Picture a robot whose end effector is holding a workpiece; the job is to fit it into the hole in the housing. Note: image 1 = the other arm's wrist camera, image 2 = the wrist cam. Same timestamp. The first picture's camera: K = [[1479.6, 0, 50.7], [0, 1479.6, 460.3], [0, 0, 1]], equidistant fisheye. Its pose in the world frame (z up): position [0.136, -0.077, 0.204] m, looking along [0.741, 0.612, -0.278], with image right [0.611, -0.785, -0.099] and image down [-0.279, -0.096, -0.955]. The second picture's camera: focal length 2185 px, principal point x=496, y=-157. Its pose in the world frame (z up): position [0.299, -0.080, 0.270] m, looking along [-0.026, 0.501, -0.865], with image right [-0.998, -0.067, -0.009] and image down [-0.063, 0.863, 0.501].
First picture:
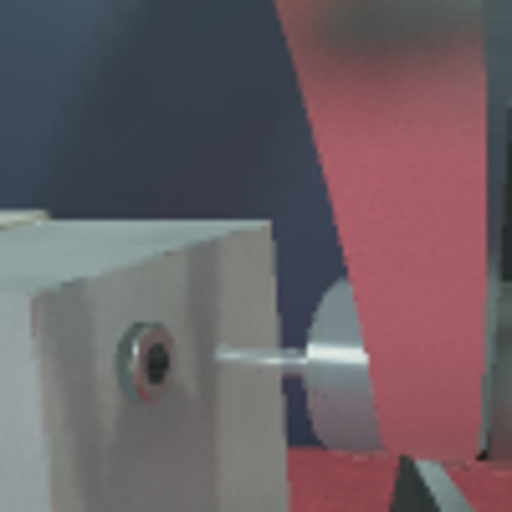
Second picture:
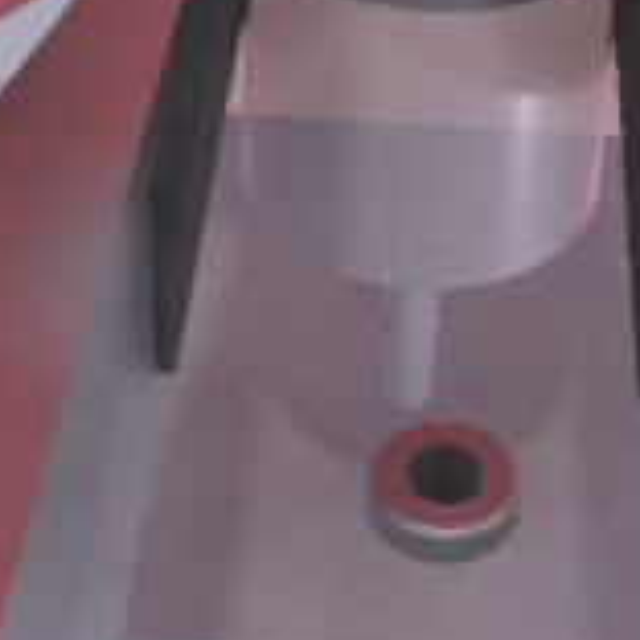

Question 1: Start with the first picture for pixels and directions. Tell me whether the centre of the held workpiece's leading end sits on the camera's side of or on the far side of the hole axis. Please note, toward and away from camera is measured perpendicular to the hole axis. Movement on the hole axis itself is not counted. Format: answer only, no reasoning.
Far side
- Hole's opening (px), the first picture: x=156, y=363
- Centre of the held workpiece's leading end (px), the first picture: x=218, y=357
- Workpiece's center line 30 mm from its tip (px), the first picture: x=424, y=372
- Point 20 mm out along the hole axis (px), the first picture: x=286, y=372
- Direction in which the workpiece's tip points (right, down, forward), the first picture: [-0.79, -0.10, 0.61]
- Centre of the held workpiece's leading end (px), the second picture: x=407, y=392
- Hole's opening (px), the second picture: x=445, y=473
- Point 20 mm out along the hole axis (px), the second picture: x=462, y=254
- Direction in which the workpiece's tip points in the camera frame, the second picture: [-0.07, 0.86, 0.50]
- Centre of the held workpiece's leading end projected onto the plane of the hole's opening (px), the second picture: x=402, y=477
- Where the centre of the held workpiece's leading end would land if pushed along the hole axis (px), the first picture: x=168, y=354
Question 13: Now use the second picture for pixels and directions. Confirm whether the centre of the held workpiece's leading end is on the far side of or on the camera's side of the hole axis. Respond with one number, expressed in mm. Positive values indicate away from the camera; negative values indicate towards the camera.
-1
